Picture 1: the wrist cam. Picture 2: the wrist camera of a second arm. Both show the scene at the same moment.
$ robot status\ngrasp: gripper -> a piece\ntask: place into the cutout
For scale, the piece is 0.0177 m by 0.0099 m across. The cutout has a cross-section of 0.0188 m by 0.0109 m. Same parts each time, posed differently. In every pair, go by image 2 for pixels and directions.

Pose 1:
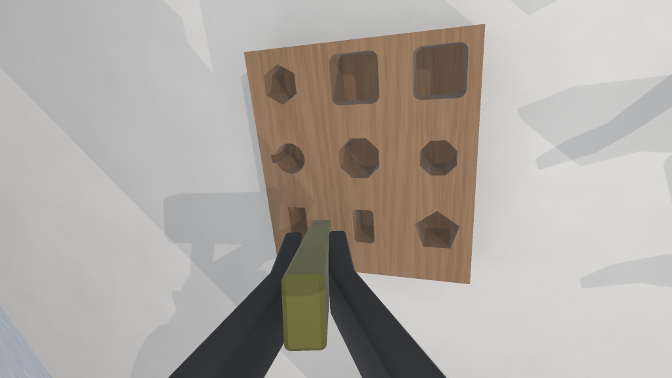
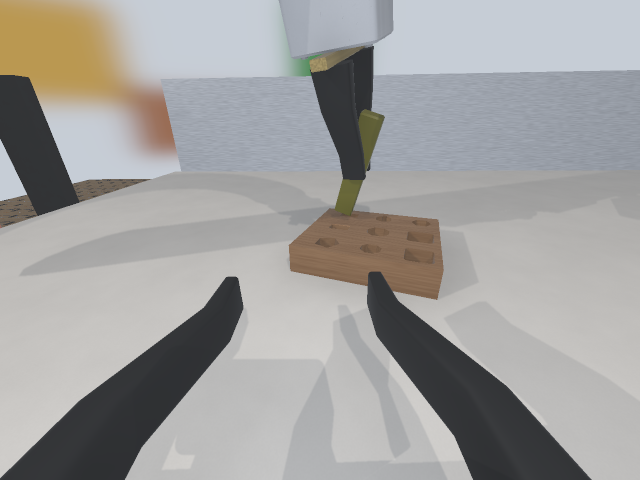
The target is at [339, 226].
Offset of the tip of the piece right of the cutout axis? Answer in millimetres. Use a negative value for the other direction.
3
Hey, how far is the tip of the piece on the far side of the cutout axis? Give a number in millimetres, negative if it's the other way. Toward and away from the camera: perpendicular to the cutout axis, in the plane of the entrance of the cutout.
19
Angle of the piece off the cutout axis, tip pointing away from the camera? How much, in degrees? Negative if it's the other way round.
23
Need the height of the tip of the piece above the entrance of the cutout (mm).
10 mm

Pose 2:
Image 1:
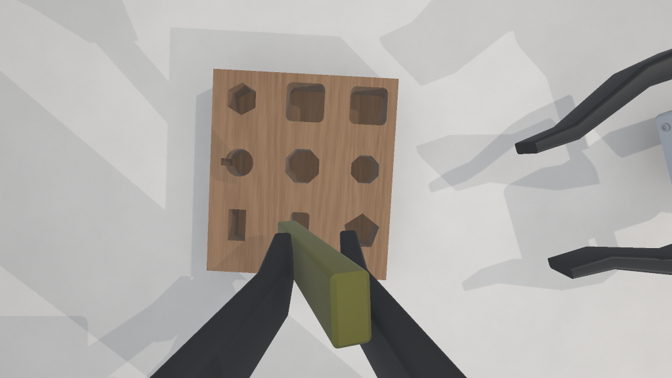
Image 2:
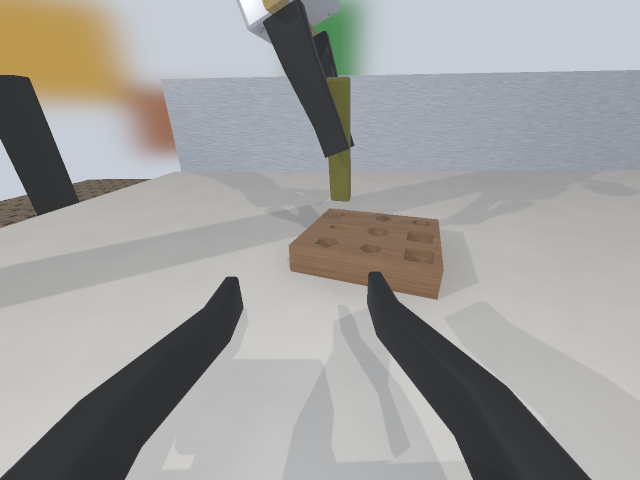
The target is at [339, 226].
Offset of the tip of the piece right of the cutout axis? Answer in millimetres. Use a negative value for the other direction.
0
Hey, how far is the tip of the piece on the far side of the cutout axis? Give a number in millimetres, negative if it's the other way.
3
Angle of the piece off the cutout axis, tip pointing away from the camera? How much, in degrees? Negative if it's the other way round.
17
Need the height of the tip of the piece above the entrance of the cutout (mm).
27 mm

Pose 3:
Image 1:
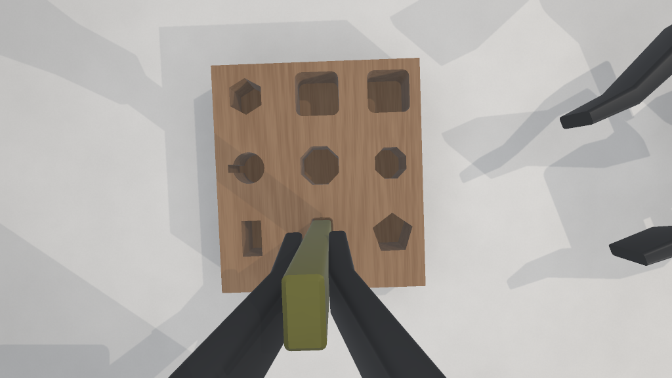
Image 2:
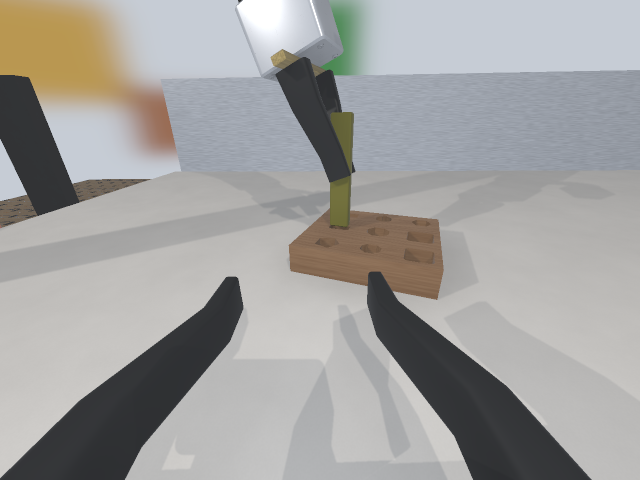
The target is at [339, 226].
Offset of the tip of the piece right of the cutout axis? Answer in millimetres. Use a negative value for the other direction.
0
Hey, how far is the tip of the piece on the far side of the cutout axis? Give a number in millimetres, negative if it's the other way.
0
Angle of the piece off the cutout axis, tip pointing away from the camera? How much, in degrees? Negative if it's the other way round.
0
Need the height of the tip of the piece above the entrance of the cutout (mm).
2 mm

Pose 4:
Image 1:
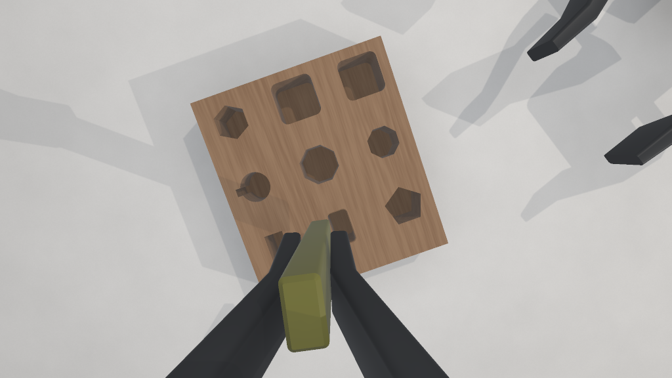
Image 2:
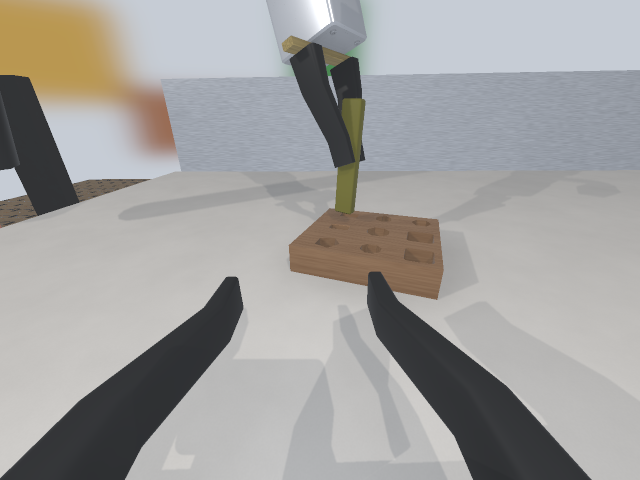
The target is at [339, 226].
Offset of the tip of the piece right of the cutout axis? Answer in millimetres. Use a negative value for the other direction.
4
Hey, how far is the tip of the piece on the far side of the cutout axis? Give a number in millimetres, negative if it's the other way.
10
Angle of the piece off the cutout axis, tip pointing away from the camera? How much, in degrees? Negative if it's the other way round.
1
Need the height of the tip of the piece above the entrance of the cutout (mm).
12 mm
